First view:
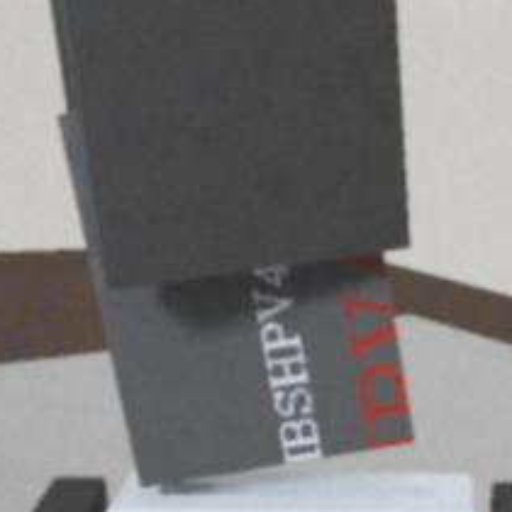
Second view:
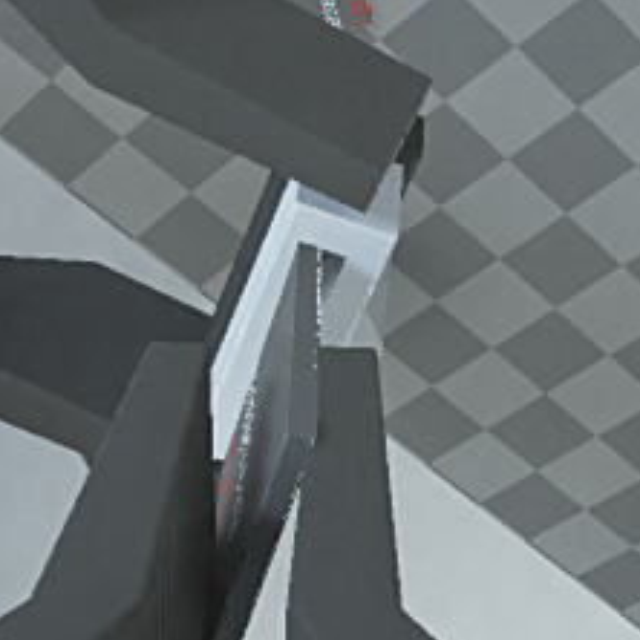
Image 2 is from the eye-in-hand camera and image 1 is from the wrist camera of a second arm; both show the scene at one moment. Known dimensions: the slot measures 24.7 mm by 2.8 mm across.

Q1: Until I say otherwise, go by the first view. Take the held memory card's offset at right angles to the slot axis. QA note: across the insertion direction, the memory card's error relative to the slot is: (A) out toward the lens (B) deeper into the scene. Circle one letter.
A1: A
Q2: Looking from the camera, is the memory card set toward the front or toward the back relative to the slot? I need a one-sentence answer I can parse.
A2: It is set toward the front.
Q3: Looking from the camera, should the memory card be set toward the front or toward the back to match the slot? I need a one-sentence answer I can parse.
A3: It should be set toward the back.
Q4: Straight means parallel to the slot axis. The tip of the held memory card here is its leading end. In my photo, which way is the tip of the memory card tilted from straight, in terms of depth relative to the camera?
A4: Toward the camera
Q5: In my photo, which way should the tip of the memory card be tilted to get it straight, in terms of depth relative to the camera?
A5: Away from the camera
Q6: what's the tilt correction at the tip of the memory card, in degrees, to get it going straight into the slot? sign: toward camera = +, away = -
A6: -2°
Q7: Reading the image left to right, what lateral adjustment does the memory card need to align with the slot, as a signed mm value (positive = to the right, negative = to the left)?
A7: +2 mm
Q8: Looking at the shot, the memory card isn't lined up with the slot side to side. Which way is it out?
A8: Left
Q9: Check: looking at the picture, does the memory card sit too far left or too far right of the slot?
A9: Too far left
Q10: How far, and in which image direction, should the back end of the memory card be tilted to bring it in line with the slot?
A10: 10° to the right
